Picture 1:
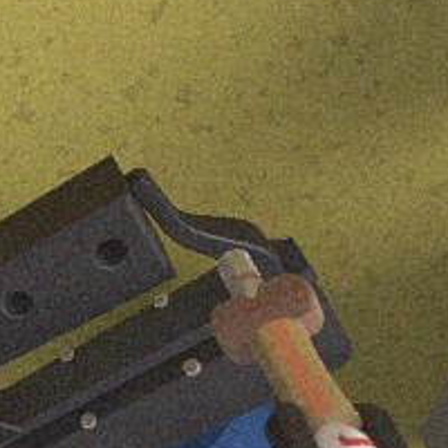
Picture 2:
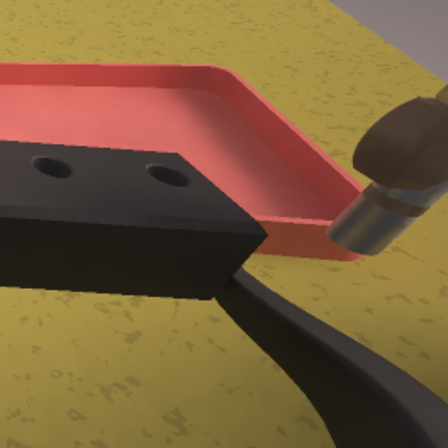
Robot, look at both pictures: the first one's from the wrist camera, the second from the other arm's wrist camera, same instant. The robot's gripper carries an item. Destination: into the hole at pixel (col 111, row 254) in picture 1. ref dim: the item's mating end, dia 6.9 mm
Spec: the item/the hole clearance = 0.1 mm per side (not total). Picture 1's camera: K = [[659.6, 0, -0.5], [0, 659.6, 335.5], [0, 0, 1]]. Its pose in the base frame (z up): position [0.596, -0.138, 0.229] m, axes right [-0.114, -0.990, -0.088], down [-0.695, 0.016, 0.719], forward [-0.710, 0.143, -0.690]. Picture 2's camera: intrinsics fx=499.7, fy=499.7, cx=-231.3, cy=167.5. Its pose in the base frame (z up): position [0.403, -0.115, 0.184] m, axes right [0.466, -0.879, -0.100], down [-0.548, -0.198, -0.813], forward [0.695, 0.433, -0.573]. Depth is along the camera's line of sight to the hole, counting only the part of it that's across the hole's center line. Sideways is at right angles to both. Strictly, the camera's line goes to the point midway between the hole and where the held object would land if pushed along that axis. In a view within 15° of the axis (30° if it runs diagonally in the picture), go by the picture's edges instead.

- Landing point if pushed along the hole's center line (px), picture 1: [232, 261]
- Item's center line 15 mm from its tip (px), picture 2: [424, 170]
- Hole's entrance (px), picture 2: [168, 174]
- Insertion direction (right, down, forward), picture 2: [-0.07, 0.81, 0.58]
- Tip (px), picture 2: [350, 241]
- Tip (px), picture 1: [232, 261]
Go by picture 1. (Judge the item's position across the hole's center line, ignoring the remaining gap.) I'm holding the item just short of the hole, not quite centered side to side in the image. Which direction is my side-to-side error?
Rightward.
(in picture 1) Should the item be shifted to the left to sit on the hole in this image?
Yes
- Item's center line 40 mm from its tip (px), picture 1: [309, 396]
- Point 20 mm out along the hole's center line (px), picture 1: [130, 313]
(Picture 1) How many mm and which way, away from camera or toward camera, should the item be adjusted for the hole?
15.3 mm toward the camera.
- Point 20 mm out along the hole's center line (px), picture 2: [230, 82]
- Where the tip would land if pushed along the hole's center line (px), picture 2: [350, 242]
